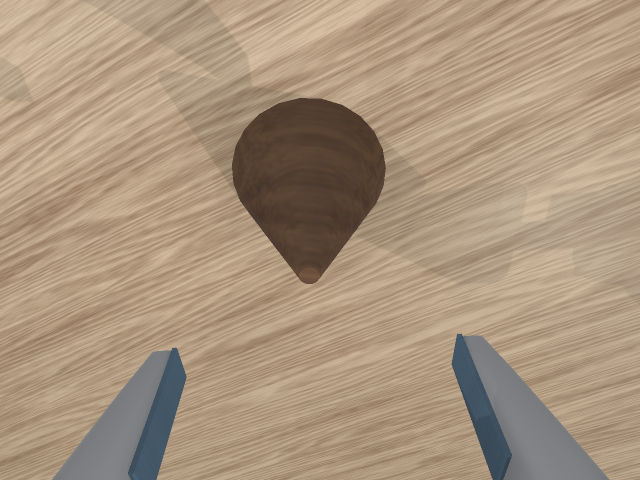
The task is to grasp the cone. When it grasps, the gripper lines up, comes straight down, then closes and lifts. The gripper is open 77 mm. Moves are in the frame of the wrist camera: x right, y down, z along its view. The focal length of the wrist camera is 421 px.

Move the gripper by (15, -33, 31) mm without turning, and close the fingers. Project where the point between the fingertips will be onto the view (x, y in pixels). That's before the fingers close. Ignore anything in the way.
(361, 239)

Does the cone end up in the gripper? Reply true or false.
true

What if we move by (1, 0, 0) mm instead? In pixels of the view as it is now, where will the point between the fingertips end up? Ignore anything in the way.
(321, 355)

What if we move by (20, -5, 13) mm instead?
(380, 327)

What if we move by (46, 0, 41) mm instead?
(439, 325)
